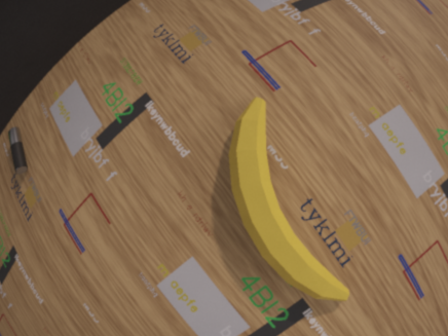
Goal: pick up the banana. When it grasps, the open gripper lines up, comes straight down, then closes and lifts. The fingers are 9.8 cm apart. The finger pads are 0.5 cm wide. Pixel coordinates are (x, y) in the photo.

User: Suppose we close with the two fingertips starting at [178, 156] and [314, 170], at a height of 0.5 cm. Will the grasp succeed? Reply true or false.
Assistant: true
